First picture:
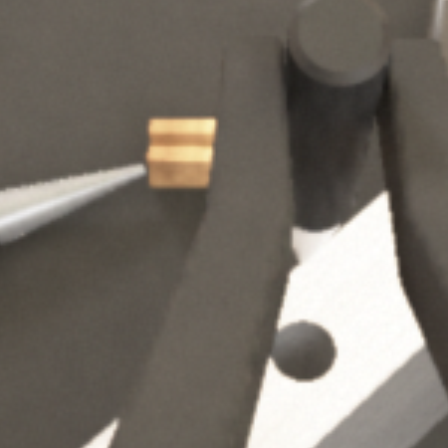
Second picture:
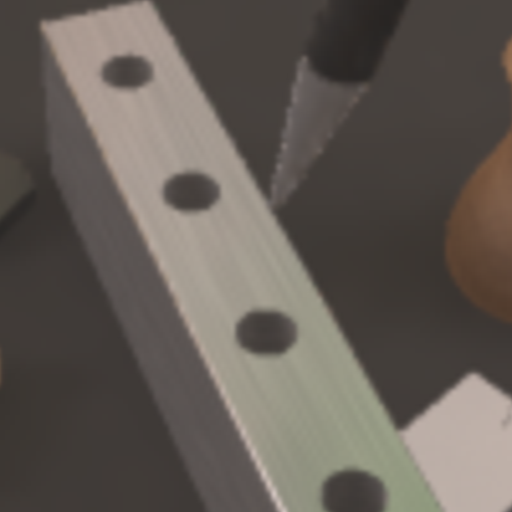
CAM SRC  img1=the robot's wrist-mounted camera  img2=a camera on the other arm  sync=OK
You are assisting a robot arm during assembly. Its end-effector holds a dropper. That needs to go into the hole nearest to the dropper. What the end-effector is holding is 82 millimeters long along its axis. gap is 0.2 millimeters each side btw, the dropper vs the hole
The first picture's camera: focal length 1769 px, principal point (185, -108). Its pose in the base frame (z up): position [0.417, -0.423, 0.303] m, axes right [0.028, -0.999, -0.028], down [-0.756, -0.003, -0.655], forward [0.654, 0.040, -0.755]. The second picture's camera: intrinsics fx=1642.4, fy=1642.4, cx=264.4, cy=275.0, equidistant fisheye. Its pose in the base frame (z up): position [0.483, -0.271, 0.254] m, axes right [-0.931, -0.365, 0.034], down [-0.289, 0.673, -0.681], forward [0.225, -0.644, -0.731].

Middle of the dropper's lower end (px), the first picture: (304, 256)
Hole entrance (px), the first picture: (303, 350)
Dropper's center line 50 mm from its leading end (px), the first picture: (323, 140)
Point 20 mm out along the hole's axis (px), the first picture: (306, 285)
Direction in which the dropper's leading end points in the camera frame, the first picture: [0.02, 0.44, 0.90]
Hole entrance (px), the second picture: (266, 332)
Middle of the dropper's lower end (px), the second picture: (275, 203)
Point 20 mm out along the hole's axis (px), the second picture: (271, 243)
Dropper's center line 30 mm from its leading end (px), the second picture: (339, 59)
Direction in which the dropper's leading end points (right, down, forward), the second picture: [-0.27, 0.60, 0.75]
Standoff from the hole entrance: 29 mm
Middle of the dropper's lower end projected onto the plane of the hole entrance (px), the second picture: (268, 335)
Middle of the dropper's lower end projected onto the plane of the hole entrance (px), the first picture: (299, 354)

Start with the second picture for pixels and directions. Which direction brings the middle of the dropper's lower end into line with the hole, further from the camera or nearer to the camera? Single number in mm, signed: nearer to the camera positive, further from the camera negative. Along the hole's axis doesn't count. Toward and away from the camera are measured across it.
-1

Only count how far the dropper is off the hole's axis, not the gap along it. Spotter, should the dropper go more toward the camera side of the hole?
No

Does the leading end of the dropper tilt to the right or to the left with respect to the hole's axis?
Left

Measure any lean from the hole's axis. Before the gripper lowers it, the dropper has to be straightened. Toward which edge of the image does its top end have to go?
Left

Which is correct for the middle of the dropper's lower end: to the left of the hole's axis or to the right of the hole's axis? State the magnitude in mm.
0 mm

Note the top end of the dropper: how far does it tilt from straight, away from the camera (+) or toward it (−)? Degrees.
-4°

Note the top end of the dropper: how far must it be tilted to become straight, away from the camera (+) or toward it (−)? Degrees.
4°
